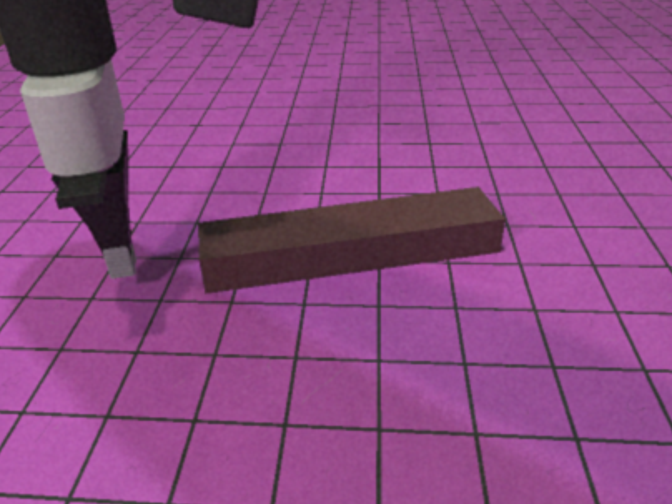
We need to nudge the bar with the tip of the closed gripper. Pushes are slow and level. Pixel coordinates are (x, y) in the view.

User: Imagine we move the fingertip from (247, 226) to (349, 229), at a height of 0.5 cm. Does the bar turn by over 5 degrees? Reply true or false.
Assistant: false
